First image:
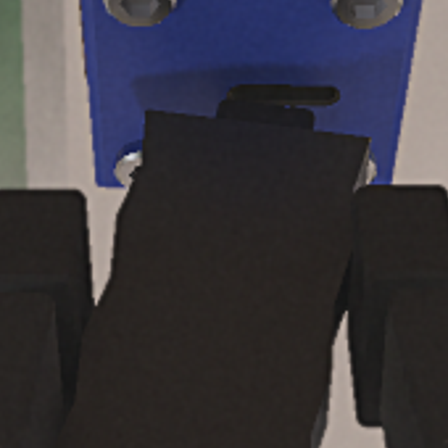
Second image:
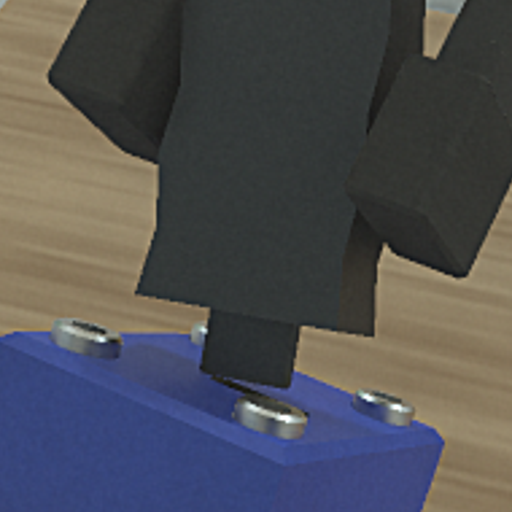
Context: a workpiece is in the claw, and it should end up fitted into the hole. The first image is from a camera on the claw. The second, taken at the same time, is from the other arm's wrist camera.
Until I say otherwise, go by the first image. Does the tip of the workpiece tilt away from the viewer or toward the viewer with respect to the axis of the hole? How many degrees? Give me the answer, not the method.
4 deg away
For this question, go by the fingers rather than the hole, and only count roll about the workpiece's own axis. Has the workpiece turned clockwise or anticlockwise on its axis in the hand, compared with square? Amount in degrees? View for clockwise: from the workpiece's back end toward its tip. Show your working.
Across its tip, its midline runs from (221, 103) to (312, 114)
Square in the fingers, that would run from (221, 103) to (312, 114)
So it's rolled about 0°
Answer: 0 deg
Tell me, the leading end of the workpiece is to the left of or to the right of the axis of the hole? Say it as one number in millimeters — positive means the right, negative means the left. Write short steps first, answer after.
Tip at (267, 109), hole at (283, 95)
Gap along the axis ≈ 1.0 mm
Pushed straight in, it lands at (267, 101)
Its miss has a component of 16.9 px to the left
Scale that way ≈ 10.3 px/mm
Offset = 16.9 / 10.3 = 1.6 mm
Answer: -1.6
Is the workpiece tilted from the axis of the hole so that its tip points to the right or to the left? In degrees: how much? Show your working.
Tip at (267, 109)
30 mm back along its center line: (213, 351)
If it were straight, that would be at (275, 368)
The difference has a component of 60.7 px to the left
At about 11.48 px/mm, that's 60.7 / 11.48 = 5.3 mm
Its back end leans asin(5.3 / 30) = 10° that way, so its tip points to the right
Answer: 10 deg right
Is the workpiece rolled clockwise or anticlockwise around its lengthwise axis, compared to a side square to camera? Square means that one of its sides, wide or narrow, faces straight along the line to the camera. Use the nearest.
anticlockwise
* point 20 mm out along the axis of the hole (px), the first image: (290, 261)
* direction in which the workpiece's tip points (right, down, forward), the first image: [0.17, -0.82, 0.55]
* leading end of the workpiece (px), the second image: (244, 381)
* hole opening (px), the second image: (259, 396)
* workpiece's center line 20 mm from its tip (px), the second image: (280, 173)
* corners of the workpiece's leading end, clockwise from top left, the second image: (199, 372), (206, 373), (289, 389), (282, 389)
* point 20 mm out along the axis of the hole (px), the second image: (322, 196)
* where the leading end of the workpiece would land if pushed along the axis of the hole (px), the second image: (241, 390)
